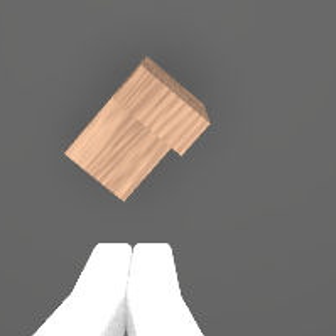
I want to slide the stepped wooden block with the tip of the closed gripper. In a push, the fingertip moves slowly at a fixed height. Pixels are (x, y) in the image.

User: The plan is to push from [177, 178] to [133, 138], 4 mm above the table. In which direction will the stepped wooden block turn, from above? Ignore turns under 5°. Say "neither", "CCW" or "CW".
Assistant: CW
